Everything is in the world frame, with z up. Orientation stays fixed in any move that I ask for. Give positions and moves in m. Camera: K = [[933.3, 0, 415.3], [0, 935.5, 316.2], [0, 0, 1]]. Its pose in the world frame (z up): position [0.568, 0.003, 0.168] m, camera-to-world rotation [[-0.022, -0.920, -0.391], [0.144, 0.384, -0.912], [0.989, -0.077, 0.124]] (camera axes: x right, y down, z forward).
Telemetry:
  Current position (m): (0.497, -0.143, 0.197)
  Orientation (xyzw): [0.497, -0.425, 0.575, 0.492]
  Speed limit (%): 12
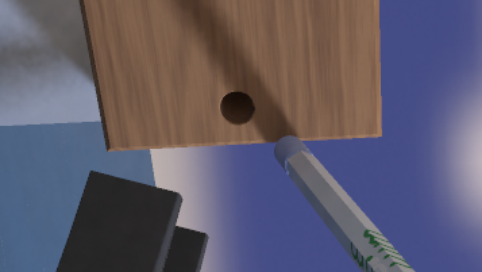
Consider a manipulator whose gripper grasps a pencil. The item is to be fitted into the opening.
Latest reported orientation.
[0.497, -0.425, 0.575, 0.492]
